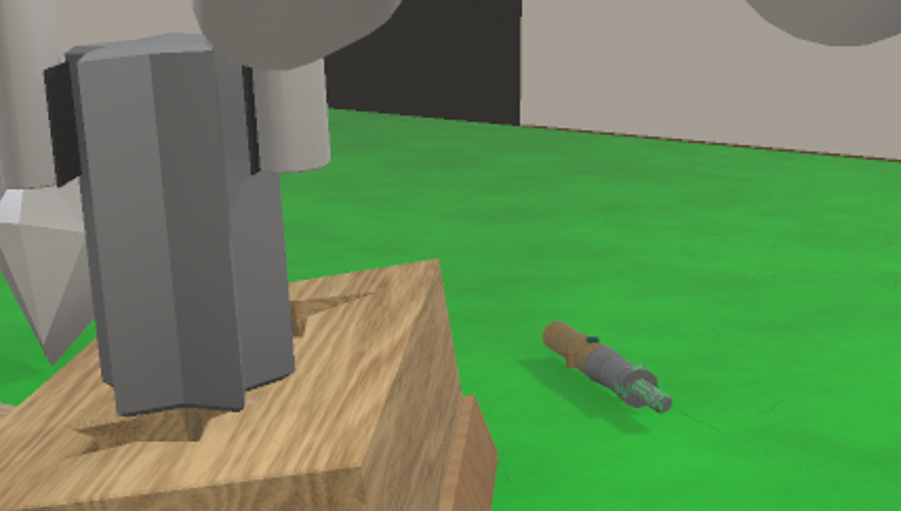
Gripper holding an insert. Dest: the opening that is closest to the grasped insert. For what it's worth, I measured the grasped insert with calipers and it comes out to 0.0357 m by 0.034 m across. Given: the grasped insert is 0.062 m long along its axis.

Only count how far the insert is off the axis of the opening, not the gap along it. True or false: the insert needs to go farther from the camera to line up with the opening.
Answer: False
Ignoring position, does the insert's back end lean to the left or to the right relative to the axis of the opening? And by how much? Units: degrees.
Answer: right, 6 degrees
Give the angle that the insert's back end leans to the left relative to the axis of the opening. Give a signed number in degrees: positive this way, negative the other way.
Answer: -6
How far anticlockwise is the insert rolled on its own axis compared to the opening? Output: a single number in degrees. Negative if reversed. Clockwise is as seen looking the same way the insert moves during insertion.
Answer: +4
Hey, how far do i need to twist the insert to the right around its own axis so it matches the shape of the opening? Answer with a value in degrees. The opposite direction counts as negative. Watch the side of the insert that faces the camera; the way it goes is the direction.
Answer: -4
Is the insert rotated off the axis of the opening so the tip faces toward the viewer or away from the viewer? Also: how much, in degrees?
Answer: away, 4 degrees
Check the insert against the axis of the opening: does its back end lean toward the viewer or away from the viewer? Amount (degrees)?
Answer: toward, 4 degrees
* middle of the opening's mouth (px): [154, 422]
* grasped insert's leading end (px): [193, 392]
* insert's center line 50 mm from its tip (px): [165, 112]
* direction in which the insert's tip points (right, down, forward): [0.10, 0.96, 0.27]
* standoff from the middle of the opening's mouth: 2.8 mm
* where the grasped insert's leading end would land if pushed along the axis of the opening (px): [196, 407]
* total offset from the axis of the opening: 9.1 mm
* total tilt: 7 degrees
